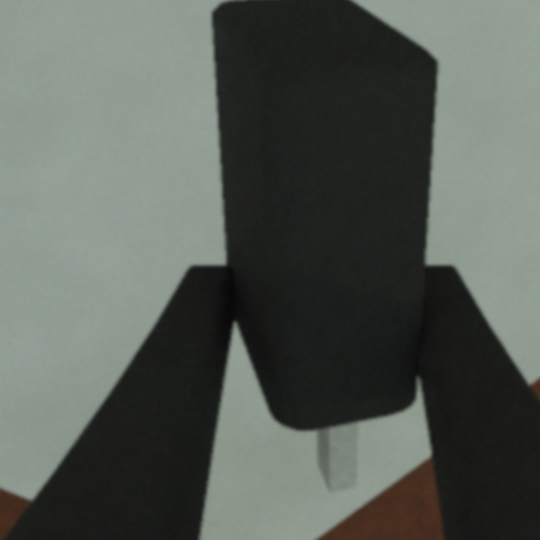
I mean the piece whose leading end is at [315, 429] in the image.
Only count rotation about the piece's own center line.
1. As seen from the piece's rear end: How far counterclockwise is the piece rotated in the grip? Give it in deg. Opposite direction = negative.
17
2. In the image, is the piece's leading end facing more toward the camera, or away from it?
Away
